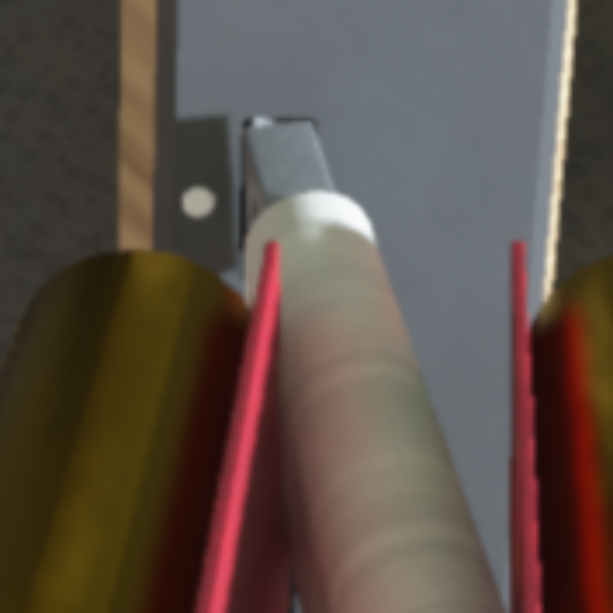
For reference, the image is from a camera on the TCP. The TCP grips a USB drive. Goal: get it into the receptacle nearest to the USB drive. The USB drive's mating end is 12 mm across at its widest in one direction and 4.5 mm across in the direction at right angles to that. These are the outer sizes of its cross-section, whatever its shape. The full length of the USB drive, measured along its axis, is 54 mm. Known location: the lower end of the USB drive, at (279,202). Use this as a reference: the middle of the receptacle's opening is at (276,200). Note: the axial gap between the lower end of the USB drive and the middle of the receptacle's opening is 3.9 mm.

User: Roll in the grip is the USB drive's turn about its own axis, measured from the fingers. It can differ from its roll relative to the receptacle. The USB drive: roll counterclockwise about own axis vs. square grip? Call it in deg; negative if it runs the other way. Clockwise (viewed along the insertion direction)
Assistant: 0

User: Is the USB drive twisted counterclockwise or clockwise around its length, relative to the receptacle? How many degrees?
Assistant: counterclockwise, 4°

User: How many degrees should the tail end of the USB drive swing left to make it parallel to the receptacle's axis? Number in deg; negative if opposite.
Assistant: +7

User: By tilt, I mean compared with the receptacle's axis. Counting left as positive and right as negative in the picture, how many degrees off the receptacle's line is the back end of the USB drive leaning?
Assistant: -7°

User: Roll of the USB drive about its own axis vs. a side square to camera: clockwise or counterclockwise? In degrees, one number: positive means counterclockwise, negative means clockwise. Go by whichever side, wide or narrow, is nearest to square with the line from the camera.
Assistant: -12

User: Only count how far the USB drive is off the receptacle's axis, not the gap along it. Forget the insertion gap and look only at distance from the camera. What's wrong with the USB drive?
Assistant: Too close to the camera.

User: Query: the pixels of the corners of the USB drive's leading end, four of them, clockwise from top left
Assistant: (242,125), (310,118), (315,276), (248,285)

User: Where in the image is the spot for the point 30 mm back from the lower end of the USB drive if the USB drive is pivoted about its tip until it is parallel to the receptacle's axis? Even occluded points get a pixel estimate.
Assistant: (294,497)

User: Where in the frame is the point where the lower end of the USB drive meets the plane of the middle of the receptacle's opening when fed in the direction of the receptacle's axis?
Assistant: (277,173)
